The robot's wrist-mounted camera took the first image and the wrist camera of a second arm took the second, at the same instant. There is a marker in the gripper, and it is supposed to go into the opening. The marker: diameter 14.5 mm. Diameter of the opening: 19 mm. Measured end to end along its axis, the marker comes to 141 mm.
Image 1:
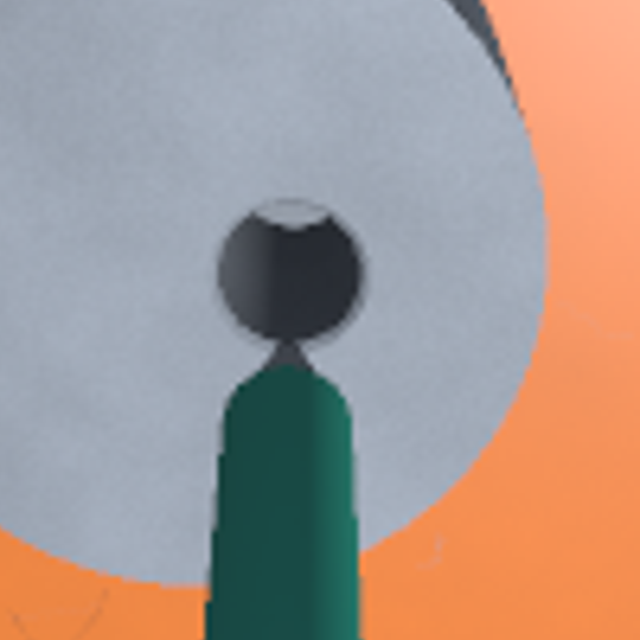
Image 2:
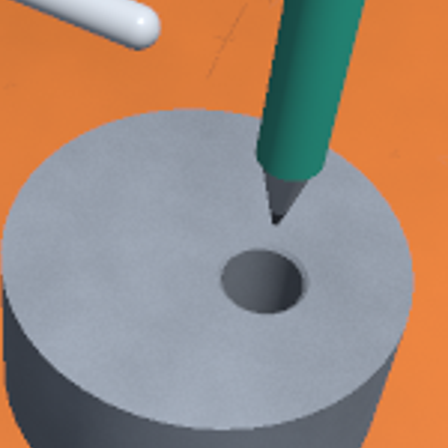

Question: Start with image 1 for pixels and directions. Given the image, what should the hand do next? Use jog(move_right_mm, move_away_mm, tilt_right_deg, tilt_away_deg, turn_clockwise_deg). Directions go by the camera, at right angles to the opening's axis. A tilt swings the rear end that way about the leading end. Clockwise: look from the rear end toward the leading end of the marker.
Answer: jog(-0.2, 0.1, 0, 0, 0)
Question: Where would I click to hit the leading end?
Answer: [288, 341]
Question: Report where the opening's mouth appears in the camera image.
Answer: [289, 279]
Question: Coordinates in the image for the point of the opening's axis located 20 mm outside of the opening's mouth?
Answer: [286, 347]
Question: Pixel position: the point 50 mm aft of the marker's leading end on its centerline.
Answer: [284, 572]
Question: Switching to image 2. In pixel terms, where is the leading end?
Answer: [275, 223]
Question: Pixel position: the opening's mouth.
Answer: [263, 278]
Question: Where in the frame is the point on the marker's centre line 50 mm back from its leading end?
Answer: [313, 48]
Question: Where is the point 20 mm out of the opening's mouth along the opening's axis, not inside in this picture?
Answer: [275, 219]
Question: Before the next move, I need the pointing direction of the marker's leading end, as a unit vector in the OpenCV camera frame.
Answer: [-0.09, 0.57, 0.82]
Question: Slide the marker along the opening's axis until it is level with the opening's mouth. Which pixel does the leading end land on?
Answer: [264, 278]
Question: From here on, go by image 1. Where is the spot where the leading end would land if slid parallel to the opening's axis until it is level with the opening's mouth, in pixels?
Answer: [290, 278]
